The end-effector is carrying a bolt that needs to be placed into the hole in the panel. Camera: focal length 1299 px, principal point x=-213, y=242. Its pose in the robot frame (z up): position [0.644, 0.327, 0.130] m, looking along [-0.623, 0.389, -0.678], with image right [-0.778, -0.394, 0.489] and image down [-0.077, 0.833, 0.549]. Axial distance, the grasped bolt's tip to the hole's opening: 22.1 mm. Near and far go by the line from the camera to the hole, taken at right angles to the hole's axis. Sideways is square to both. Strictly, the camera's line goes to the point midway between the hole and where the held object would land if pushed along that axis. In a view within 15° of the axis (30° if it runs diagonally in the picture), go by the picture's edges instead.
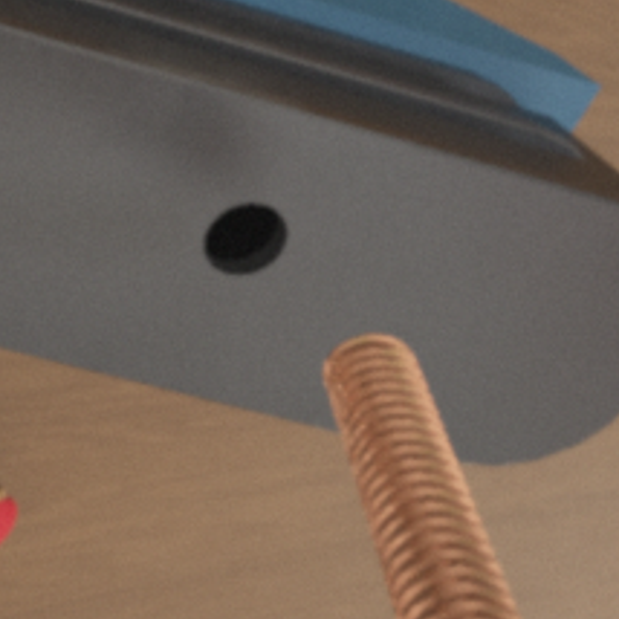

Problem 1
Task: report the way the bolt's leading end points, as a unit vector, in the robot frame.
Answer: [-0.61, -0.17, -0.77]
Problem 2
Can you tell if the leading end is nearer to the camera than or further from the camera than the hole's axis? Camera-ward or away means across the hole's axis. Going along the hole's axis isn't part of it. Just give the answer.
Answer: further
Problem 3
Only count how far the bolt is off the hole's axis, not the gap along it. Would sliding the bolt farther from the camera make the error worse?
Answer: Yes
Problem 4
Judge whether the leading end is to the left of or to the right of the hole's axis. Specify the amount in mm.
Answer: right, 3.2 mm
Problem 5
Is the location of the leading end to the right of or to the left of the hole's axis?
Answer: right
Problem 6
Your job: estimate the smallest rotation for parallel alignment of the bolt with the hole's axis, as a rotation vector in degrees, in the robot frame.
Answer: [5, -8, -2]
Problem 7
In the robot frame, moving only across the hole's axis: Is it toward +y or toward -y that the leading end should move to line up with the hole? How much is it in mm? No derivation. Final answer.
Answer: +y, 1.1 mm
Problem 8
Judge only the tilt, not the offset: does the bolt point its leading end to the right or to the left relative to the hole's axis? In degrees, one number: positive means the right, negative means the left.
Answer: 9
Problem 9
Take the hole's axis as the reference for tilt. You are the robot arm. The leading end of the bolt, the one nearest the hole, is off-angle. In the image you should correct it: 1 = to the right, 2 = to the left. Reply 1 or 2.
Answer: 2
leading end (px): x=368, y=366
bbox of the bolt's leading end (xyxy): [323, 332, 414, 400]
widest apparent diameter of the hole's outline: 87 px
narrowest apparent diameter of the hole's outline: 69 px
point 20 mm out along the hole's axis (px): x=312, y=346
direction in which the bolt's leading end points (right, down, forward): [0.16, -0.52, 0.84]
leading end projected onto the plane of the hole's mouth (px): x=287, y=246
